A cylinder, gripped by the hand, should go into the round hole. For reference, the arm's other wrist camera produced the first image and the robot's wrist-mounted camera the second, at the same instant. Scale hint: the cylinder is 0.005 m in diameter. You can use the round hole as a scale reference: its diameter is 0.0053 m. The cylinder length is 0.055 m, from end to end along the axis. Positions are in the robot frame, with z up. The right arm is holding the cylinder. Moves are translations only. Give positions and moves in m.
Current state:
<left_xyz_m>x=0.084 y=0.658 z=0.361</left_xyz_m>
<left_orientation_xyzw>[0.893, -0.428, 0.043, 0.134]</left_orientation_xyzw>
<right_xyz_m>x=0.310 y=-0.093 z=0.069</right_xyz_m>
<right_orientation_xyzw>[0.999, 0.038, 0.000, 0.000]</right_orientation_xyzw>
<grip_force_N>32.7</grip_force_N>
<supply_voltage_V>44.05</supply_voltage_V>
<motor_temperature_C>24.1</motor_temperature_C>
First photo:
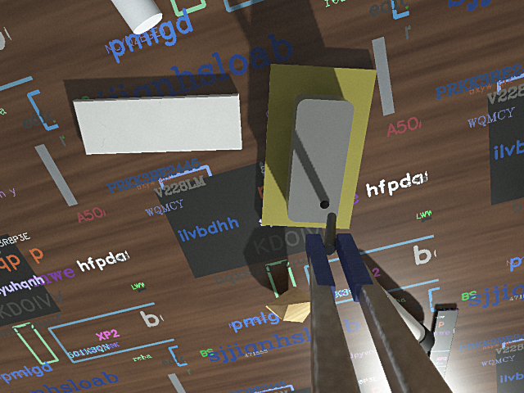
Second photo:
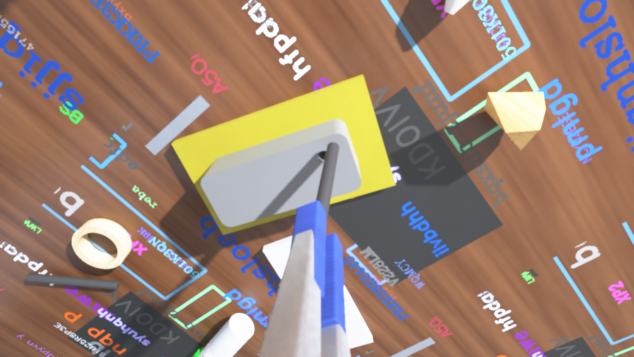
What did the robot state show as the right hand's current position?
x=0.310 y=-0.093 z=0.069
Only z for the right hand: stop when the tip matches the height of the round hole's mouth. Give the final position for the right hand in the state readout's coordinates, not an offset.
x=0.310 y=-0.093 z=0.066
